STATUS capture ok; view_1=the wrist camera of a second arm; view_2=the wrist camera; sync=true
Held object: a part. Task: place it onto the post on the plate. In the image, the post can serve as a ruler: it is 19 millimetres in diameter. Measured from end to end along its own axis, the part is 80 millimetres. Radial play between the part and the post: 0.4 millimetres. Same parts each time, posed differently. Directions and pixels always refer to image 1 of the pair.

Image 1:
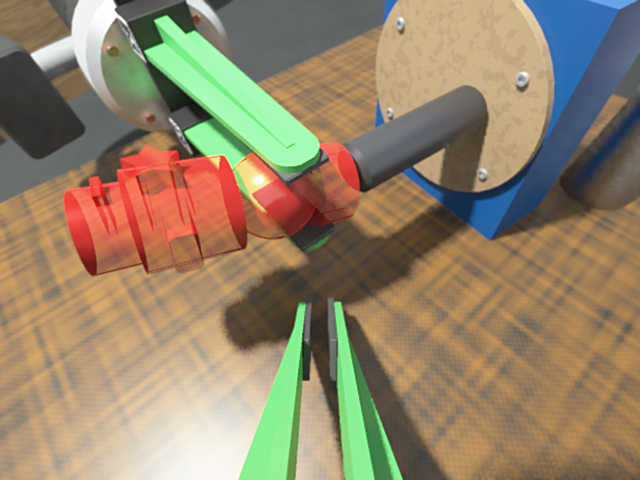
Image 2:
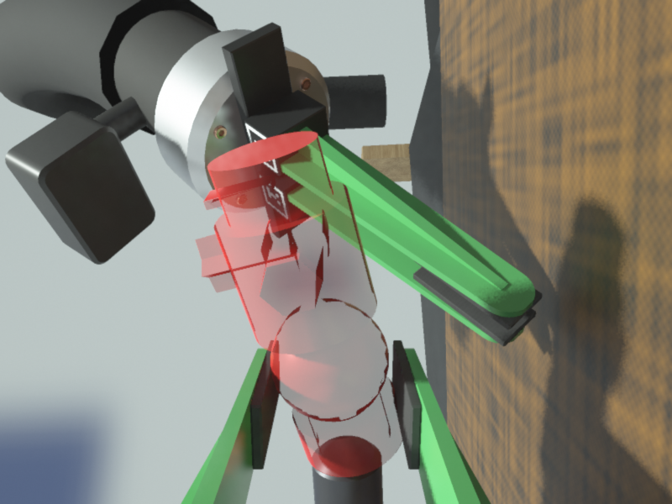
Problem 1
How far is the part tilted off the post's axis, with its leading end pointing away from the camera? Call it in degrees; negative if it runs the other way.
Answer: 3
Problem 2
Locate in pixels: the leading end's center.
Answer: [339, 181]
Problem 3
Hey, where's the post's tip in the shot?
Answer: [350, 171]
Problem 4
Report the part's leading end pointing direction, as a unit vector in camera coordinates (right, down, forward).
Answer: [0.89, -0.24, 0.38]

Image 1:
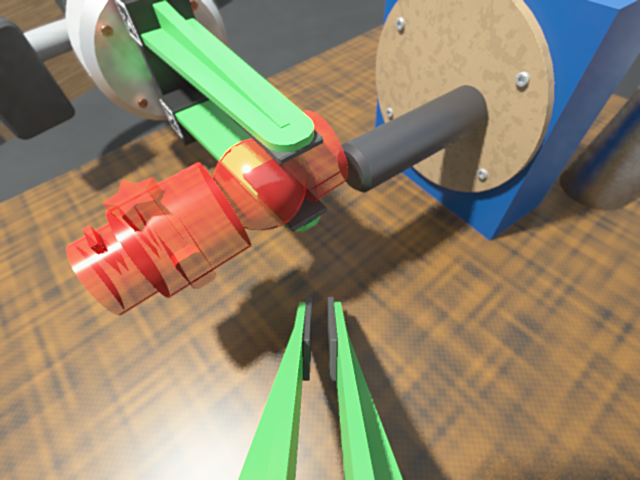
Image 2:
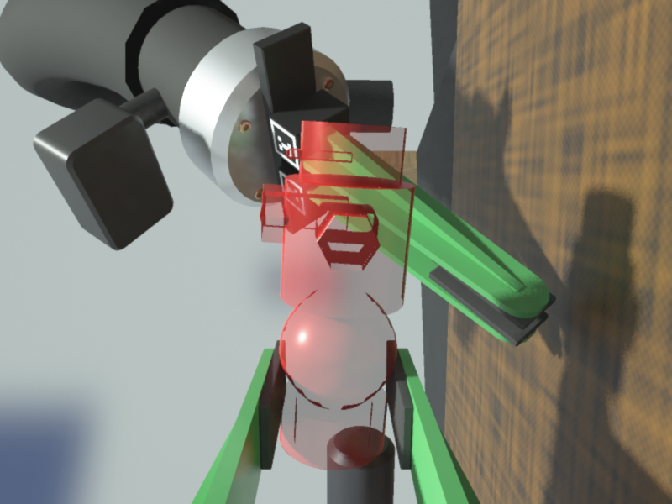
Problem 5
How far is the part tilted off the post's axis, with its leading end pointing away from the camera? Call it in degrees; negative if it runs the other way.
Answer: -2
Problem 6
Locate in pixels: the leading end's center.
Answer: [323, 148]
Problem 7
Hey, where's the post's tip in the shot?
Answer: [350, 171]
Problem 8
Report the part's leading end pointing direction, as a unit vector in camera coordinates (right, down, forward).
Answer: [0.80, -0.53, 0.27]

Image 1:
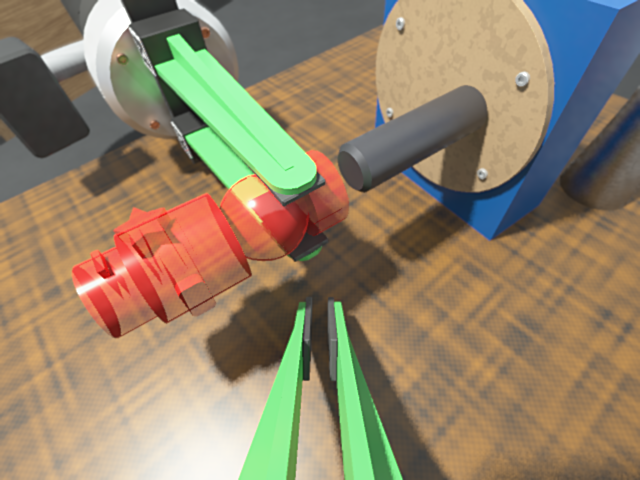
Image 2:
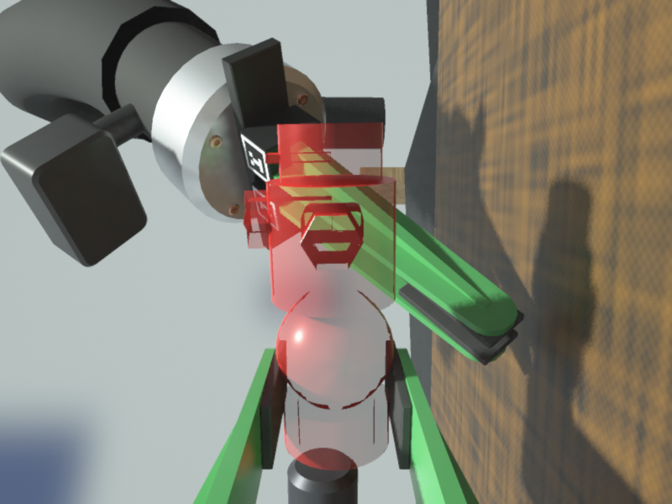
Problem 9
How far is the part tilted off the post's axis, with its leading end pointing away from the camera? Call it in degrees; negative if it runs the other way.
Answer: 1
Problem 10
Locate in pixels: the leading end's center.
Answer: [326, 186]
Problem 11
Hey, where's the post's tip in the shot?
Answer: [350, 171]
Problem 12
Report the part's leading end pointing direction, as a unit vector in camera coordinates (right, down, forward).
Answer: [0.82, -0.47, 0.32]

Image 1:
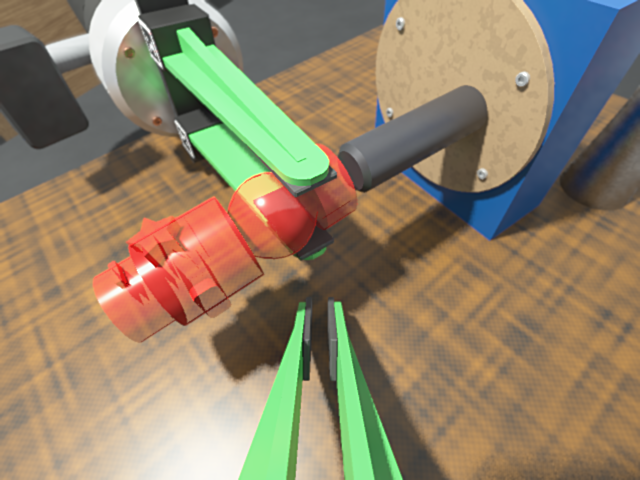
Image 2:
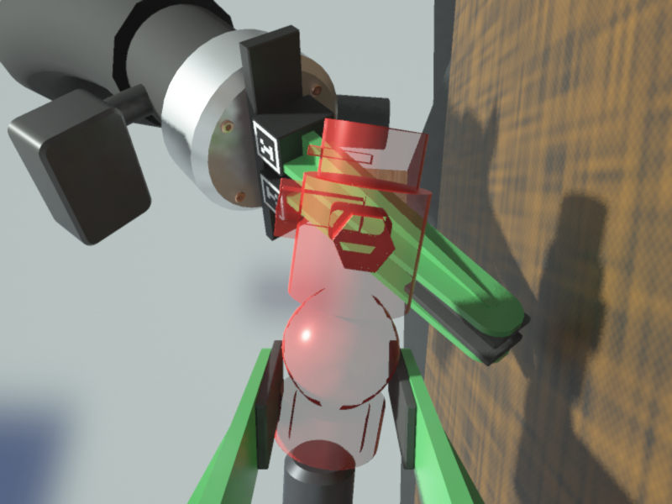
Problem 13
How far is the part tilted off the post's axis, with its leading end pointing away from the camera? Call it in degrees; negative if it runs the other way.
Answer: -4
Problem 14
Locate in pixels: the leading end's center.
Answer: [334, 178]
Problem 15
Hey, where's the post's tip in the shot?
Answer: [350, 171]
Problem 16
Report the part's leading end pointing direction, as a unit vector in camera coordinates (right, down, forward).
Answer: [0.81, -0.53, 0.24]

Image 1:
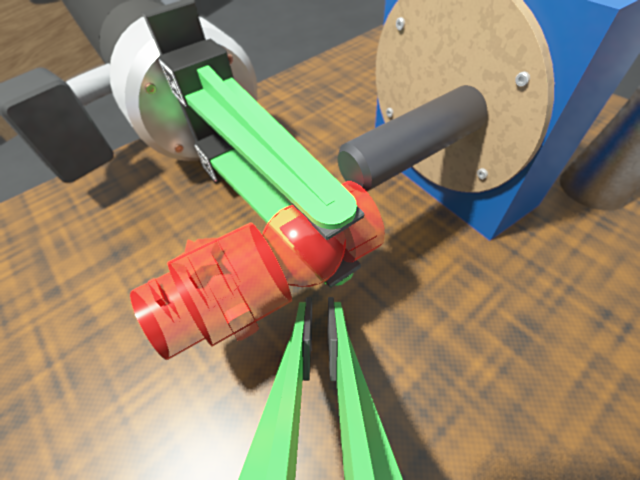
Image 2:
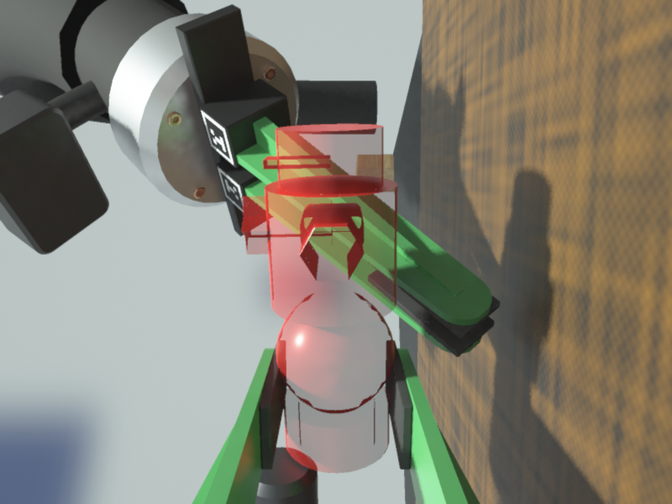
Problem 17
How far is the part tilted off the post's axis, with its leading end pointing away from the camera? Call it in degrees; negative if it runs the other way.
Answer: -1
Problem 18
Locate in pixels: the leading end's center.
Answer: [362, 214]
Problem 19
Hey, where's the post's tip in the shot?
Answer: [350, 171]
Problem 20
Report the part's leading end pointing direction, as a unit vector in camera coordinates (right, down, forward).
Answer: [0.84, -0.44, 0.30]
